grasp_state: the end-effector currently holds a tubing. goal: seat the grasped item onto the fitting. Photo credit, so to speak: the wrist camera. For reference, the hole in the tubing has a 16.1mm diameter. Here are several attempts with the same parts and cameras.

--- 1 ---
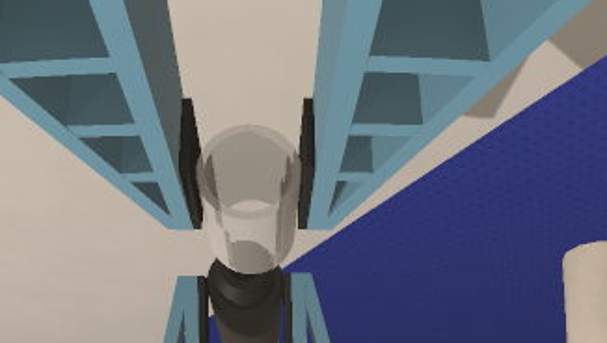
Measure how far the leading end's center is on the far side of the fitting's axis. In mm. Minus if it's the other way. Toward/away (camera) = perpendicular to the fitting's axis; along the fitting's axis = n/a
1
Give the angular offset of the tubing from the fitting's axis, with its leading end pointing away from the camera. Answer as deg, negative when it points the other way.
0
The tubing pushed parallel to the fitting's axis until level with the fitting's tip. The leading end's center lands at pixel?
(253, 259)

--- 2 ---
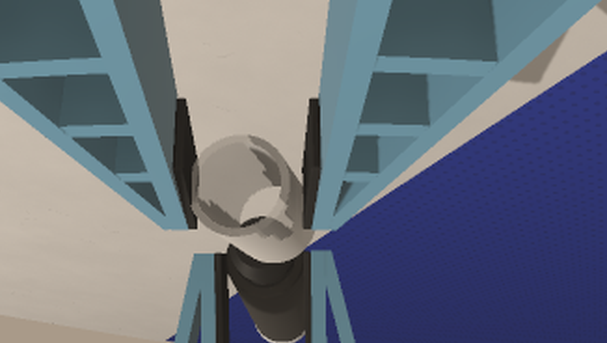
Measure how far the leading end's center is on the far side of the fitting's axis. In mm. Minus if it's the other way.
1
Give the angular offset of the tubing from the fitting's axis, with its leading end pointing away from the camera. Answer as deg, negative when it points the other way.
4
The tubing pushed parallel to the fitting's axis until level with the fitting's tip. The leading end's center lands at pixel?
(277, 235)
